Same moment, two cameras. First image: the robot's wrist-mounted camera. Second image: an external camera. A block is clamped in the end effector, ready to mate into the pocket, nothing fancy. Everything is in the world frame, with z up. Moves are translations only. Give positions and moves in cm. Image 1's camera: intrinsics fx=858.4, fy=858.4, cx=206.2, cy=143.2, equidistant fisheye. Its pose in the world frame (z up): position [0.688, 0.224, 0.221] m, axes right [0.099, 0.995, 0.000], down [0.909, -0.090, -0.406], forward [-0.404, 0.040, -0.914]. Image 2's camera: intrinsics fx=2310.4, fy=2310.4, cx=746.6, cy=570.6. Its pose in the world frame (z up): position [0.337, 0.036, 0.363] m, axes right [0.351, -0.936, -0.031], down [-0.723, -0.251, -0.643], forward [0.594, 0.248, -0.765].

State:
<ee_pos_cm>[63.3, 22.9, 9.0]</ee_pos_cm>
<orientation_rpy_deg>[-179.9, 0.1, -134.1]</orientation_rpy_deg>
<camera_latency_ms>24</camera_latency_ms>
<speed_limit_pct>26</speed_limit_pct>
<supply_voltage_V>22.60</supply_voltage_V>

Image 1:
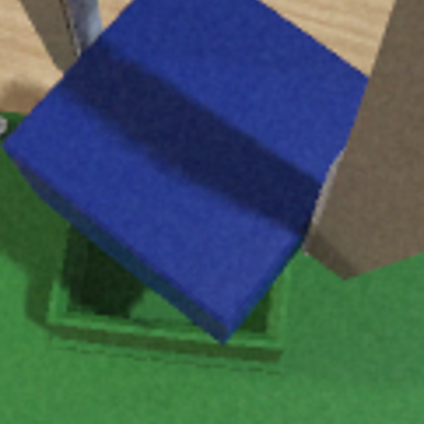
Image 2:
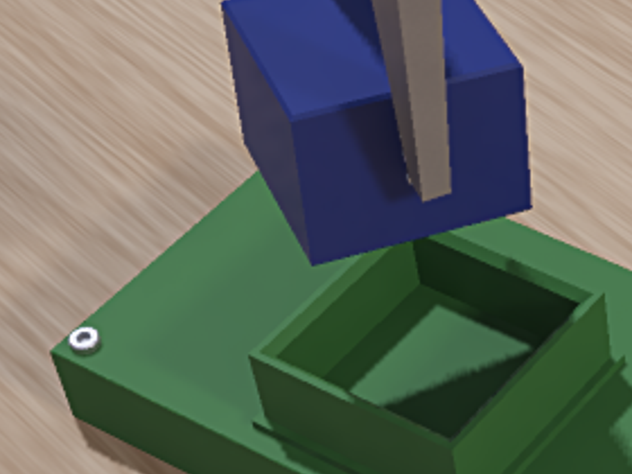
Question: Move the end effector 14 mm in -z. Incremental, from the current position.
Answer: [0.0, 0.0, -1.4]

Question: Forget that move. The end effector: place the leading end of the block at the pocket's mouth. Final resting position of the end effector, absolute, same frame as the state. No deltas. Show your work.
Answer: Now at [63.3, 22.9, 9.0]
Move by [-0.3, -0.5, -3.3]
x: 63.3 - 0.3 = 63.0
y: 22.9 - 0.5 = 22.4
z: 9.0 - 3.3 = 5.7
Answer: [63.0, 22.4, 5.7]
